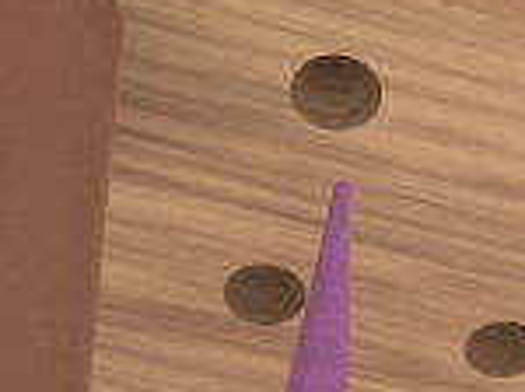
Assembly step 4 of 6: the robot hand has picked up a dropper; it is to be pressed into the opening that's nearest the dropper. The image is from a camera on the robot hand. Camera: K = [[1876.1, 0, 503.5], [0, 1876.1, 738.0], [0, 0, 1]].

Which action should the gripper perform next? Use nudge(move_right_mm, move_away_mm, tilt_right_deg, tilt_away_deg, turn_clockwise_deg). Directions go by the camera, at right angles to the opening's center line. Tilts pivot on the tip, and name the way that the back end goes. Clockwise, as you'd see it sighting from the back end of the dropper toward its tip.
nudge(-0.6, -3.6, 5, 0, 0)
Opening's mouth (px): (336, 93)
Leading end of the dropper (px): (342, 187)
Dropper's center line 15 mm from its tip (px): (330, 287)
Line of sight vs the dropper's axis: 41 degrees
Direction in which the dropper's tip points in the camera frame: [0.04, -0.84, 0.55]
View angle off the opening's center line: 38 degrees
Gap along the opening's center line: 10.7 mm
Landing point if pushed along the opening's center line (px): (342, 121)
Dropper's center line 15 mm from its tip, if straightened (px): (343, 287)
